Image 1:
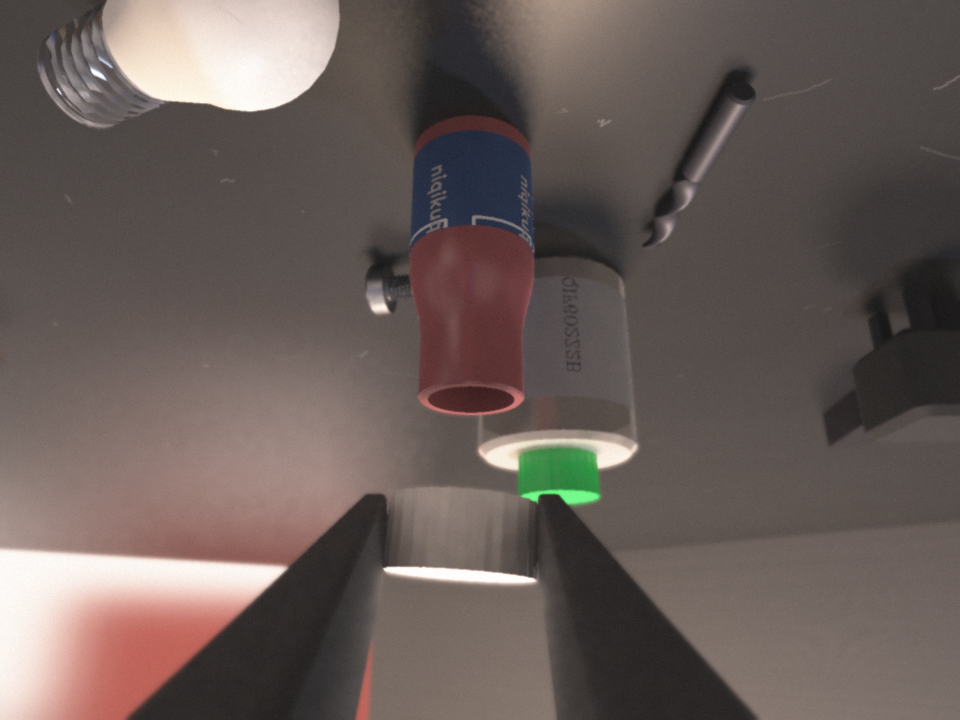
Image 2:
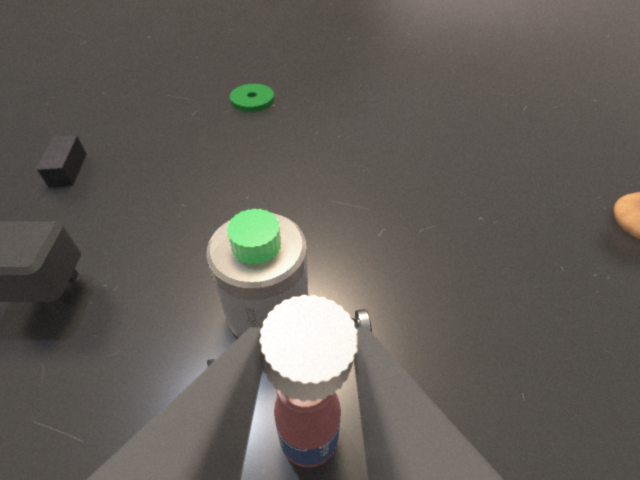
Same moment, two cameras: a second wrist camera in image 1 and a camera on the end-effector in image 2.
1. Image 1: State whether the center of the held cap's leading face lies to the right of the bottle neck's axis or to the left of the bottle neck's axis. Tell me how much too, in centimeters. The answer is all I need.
Left, 0.11 cm
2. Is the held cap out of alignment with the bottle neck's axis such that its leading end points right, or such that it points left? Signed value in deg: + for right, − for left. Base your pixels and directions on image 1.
+4
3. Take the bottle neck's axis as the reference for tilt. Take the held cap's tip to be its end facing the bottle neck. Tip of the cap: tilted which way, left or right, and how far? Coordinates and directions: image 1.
4° to the right
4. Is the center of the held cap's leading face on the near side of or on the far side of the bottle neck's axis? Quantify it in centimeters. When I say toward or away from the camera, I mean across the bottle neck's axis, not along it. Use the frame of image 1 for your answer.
Near side, 0.05 cm
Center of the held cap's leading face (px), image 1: x=464, y=501
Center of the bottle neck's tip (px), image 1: x=471, y=400
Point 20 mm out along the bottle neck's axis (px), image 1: x=470, y=498
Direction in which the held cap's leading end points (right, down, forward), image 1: [0.07, -0.93, 0.37]
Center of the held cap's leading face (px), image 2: x=307, y=356
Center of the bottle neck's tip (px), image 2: x=305, y=381
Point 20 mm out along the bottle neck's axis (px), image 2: x=304, y=356
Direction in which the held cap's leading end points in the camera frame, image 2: [-0.07, 0.66, 0.75]
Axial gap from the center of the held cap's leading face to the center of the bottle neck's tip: 2.06 cm
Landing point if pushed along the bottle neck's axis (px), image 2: x=308, y=383
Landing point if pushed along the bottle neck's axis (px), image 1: x=465, y=399
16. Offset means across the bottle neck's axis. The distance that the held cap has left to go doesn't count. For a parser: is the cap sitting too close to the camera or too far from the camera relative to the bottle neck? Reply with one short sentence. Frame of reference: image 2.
It is too close to the camera.
